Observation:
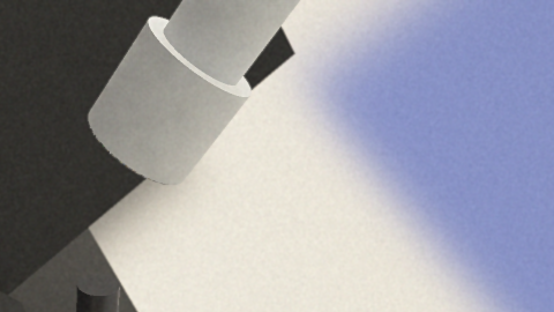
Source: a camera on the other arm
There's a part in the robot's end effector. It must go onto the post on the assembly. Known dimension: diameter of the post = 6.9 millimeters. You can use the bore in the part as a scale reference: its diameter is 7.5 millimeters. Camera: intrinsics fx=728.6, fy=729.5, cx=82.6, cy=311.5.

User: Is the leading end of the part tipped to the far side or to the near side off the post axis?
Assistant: Far side
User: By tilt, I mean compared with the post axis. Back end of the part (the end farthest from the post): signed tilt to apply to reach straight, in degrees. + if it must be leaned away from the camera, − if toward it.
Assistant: 5°
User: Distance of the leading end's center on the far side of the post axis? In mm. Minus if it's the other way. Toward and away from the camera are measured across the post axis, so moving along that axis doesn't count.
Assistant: 5
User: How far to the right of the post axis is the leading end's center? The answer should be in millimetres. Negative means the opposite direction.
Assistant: 5
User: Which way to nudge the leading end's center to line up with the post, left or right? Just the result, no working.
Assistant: Left
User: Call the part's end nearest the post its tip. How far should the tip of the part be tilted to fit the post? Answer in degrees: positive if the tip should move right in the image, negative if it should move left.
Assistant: +29°
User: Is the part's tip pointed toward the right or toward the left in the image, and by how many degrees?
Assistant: Toward the left, 29°
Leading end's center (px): (136, 146)
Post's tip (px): (98, 284)
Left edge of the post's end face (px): (77, 283)
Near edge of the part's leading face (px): (133, 172)
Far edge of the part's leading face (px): (139, 124)
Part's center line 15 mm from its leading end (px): (196, 62)
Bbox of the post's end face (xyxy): [77, 274, 119, 296]
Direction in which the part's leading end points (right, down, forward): [-0.51, 0.65, 0.56]
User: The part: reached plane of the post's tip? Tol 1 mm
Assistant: No
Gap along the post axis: 21 mm
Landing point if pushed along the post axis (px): (127, 269)
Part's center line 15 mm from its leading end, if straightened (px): (144, 43)
